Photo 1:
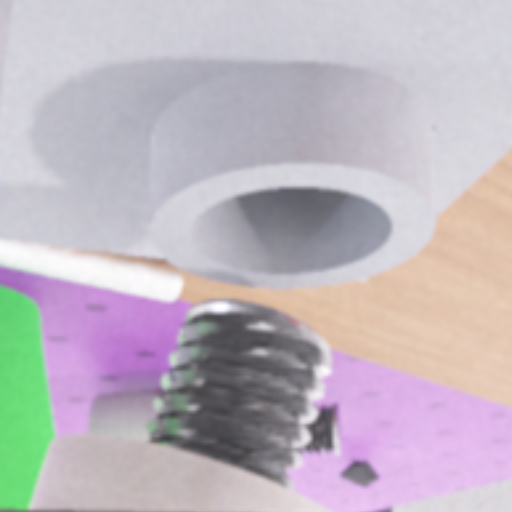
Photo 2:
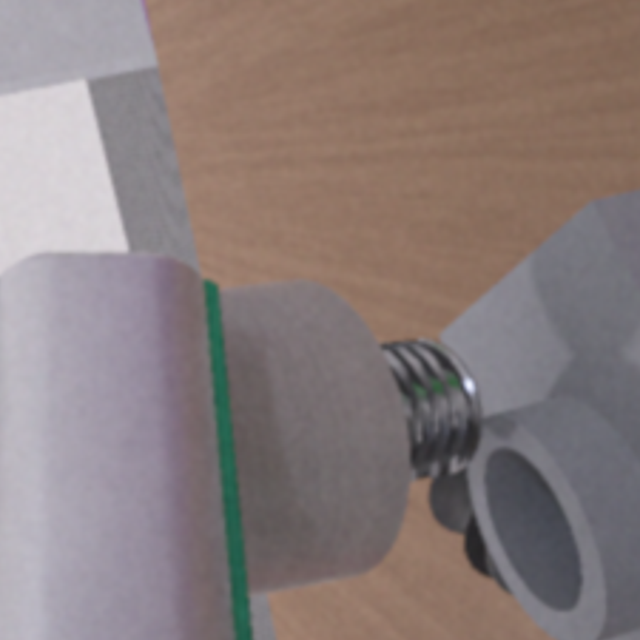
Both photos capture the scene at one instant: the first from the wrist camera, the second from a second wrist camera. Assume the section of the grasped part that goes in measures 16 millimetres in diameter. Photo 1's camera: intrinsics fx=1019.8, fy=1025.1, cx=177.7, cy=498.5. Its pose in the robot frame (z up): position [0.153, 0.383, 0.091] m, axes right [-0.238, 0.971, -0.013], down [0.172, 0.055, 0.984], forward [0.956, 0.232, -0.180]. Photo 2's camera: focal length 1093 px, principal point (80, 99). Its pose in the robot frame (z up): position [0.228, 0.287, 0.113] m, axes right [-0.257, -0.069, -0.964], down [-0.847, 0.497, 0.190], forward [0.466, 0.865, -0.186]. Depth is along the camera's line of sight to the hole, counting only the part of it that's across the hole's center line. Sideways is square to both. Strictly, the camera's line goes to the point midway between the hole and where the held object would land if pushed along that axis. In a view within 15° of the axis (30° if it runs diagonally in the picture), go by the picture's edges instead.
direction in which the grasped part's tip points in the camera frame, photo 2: [0.91, 0.00, 0.42]

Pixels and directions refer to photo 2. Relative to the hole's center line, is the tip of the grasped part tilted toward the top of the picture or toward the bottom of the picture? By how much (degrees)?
down, 4°
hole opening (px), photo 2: (529, 527)
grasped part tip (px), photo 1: (259, 334)
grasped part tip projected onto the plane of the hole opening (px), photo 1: (259, 300)
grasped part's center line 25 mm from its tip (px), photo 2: (258, 432)
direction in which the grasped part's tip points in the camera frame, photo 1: [0.31, -0.93, 0.21]
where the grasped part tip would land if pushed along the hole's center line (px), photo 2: (463, 397)
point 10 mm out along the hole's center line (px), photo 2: (448, 551)
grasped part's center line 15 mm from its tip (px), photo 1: (214, 471)
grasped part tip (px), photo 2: (436, 404)
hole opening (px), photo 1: (290, 234)
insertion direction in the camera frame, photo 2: [0.96, -0.19, 0.19]
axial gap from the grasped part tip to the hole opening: 0.004 m
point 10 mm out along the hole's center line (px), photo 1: (291, 345)

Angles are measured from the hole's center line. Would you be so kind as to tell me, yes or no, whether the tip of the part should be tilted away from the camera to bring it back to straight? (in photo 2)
No

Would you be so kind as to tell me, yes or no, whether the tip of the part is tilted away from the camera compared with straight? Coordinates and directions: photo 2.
Yes

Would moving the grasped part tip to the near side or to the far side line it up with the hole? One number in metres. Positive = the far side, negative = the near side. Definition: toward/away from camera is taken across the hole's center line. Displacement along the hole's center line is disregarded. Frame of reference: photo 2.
-0.004

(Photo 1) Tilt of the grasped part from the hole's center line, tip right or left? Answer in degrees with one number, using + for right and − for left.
17

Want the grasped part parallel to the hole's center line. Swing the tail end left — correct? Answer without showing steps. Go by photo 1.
no
